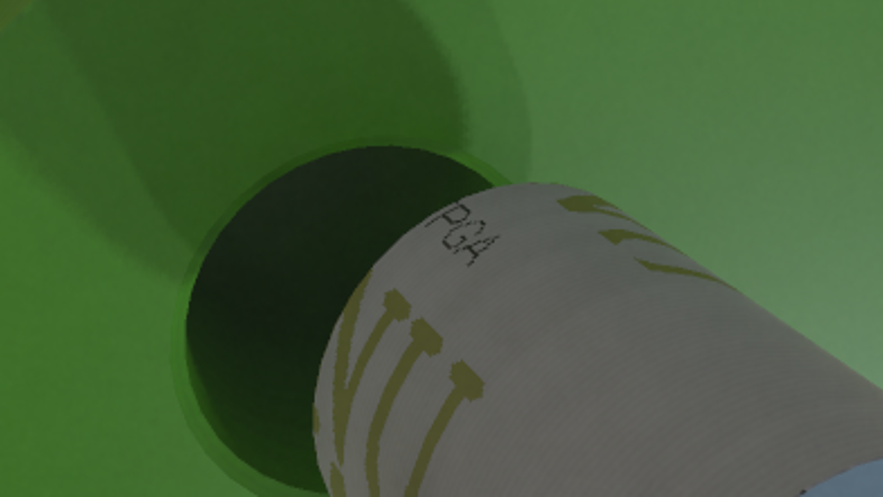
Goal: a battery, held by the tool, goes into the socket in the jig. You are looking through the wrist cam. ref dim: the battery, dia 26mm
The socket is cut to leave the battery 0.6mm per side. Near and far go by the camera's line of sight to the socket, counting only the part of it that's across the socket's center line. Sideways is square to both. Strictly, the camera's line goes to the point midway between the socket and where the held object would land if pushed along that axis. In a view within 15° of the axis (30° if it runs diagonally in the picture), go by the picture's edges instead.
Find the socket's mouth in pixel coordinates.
[373, 328]

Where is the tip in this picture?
[501, 372]

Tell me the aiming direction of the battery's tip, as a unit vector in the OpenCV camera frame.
[-0.45, -0.16, 0.88]

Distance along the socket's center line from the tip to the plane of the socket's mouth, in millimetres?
14.6 mm

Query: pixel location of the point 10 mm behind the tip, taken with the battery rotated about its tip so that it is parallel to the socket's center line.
[548, 451]

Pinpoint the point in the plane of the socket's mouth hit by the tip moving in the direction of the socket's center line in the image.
[447, 283]

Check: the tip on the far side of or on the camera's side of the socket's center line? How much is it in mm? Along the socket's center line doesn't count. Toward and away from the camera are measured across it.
Camera's side, 0.1 mm

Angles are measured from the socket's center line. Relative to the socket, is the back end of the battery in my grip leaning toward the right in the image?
Yes

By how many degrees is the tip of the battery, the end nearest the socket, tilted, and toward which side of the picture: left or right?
8.8° to the left

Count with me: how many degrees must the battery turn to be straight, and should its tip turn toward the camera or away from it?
6.3 degrees, away from the camera.

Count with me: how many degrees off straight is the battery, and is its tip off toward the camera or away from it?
6.3 degrees, toward the camera.

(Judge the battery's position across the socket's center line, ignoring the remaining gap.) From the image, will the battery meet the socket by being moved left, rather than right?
Yes

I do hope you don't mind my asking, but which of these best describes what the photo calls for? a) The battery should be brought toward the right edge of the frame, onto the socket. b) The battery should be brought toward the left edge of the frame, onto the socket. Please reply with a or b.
b

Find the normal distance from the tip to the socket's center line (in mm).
6.3 mm
